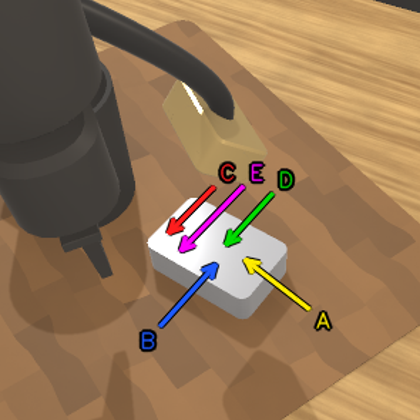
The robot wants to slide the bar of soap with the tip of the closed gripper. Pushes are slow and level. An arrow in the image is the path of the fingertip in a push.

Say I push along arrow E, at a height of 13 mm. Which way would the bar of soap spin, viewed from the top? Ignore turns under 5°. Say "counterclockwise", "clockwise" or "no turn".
counterclockwise
